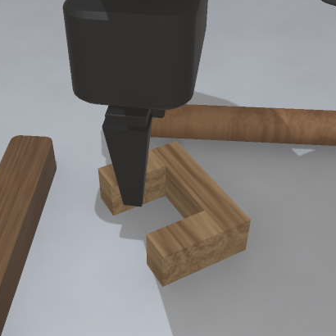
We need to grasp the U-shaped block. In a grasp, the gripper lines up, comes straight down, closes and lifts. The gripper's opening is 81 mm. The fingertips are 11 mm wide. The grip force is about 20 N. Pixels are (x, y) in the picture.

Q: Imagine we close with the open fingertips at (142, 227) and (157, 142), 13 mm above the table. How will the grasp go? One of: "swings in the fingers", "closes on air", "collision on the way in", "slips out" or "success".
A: slips out
